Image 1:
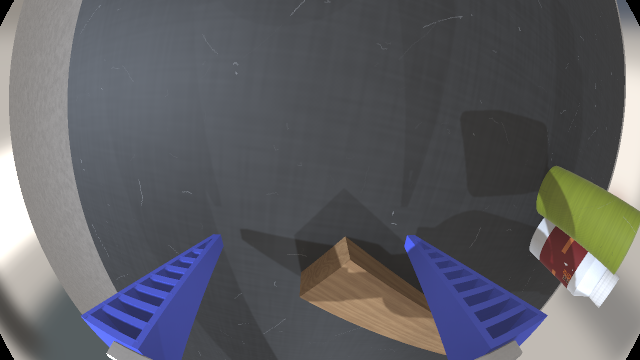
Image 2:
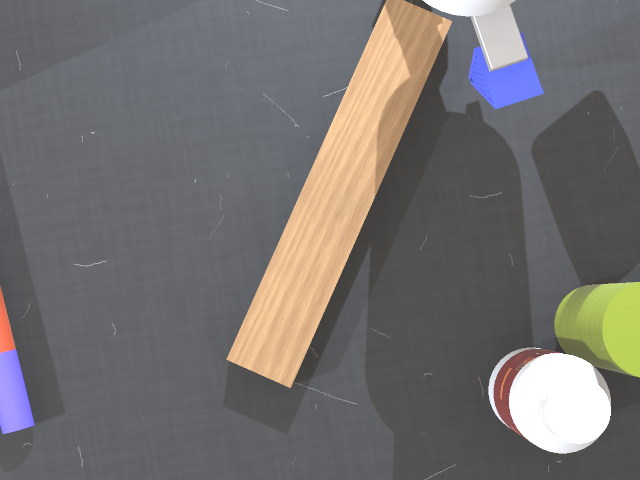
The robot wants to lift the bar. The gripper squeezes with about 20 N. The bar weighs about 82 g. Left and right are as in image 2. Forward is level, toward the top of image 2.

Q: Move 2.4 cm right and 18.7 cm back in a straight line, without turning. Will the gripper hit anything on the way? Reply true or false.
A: true
